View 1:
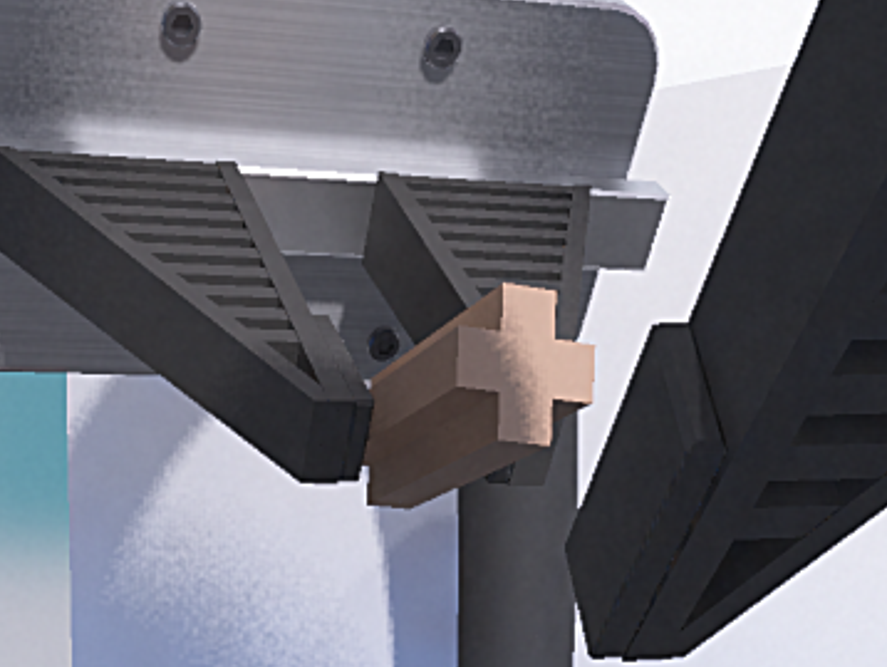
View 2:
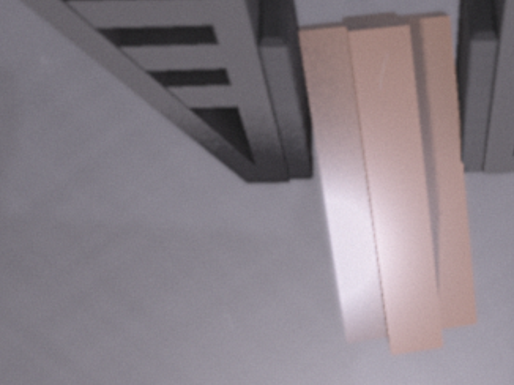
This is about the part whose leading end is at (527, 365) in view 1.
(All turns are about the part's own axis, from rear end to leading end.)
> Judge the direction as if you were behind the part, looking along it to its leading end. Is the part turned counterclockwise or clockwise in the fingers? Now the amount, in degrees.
4 degrees counterclockwise
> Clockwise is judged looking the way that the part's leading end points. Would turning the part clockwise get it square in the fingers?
Yes
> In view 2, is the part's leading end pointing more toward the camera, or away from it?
Away
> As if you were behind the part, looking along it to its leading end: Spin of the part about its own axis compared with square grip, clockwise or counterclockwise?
Counterclockwise
